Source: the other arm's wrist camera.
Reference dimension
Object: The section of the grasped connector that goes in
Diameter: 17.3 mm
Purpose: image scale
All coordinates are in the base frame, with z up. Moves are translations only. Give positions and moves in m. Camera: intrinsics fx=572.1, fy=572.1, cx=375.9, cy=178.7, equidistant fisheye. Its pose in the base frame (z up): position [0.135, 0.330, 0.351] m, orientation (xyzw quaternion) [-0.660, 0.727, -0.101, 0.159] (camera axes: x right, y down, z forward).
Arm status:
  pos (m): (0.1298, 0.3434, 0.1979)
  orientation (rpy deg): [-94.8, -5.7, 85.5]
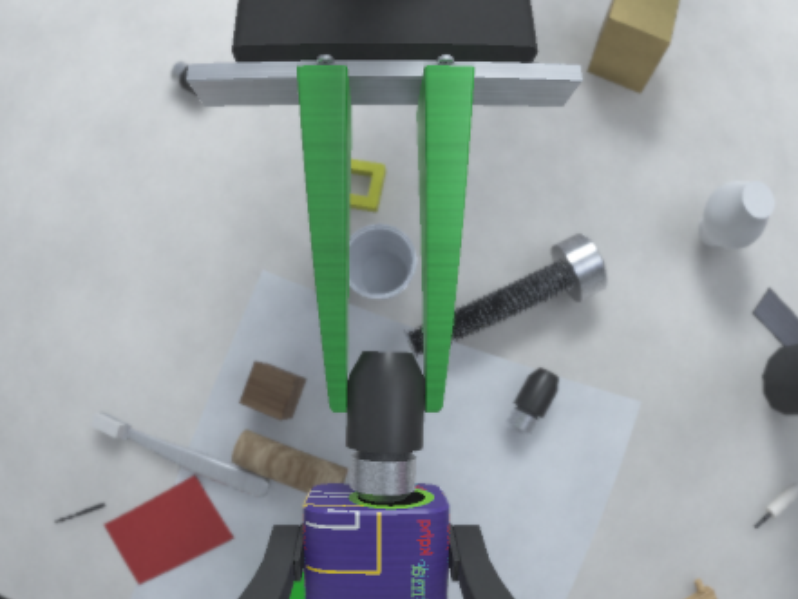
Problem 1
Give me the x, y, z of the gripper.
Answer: (0.1298, 0.3434, 0.1979)
